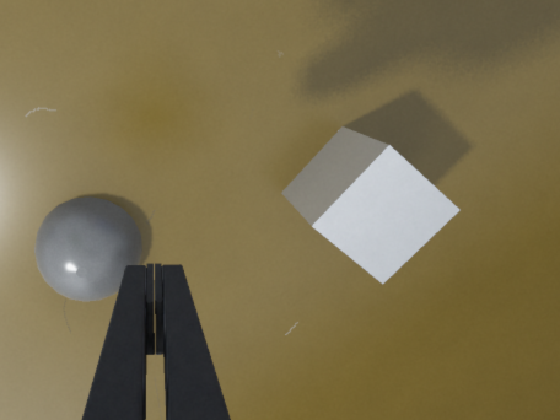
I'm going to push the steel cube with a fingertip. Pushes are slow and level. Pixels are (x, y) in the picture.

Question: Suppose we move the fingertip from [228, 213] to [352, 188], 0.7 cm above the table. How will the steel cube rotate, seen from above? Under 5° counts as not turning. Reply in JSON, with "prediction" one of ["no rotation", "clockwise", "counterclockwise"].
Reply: {"prediction": "clockwise"}
